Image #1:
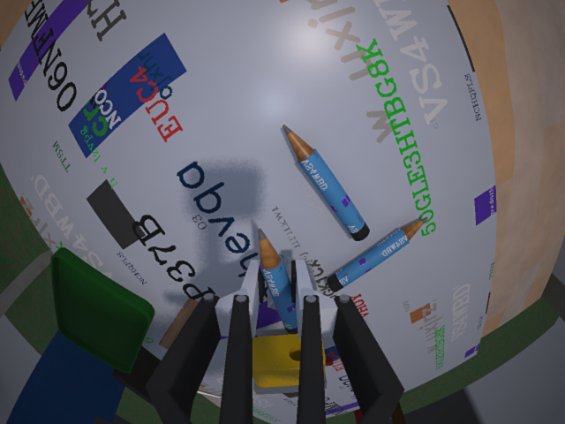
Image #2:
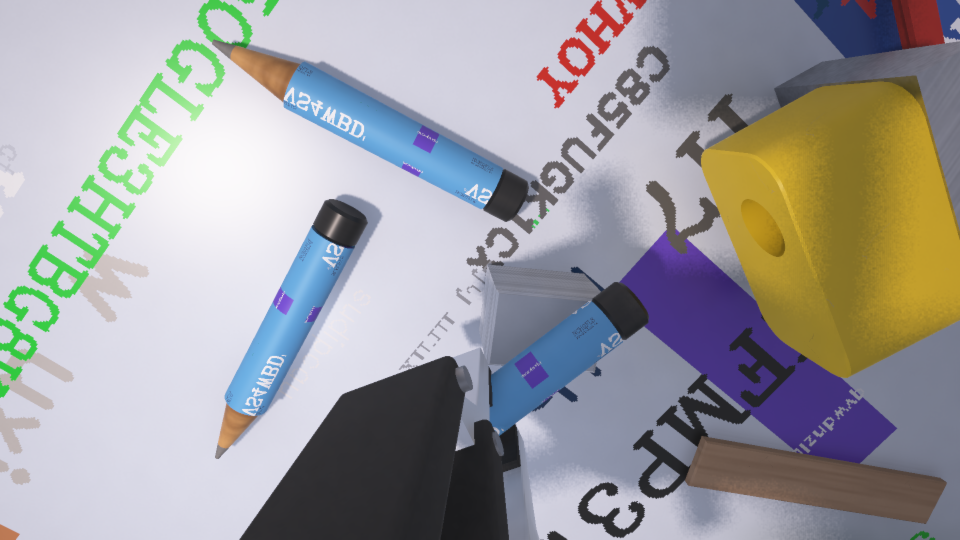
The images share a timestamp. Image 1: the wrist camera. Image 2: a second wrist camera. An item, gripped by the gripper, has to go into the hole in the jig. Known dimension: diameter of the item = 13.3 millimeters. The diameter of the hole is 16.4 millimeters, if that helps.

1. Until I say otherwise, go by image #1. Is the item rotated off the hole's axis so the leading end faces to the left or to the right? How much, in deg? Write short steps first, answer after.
Leading end at [294, 327]
50 mm back along its center line: [278, 283]
If it were straight, that would be at [288, 276]
The difference has a component of 10.2 px to the left
At about 1.71 px/mm, that's 10.2 / 1.71 = 6.0 mm
Its rear end leans asin(6.0 / 50) = 7° that way, so its leading end points to the right
So: Right, 7°
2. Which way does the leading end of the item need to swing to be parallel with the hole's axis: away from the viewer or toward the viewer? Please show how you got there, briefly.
If it were straight, the item would be seen about 38° from end-on
It's seen about 33° from end-on
Its rear end leans 38 - 33 = 5° toward the viewer, so its leading end points away from the viewer
So: Toward
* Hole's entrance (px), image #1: [298, 352]
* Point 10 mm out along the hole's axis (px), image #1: [298, 346]
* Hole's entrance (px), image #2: [762, 228]
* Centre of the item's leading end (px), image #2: [633, 300]
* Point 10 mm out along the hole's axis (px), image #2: [725, 247]
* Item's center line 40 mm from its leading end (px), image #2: [508, 395]
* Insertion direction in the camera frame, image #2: [0.87, -0.48, -0.06]
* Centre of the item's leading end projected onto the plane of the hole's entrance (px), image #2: [763, 230]
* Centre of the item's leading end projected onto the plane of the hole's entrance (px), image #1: [297, 352]
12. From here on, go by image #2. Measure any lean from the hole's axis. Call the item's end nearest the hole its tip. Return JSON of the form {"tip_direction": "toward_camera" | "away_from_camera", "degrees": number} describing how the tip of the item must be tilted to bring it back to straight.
{"tip_direction": "toward_camera", "degrees": 2}
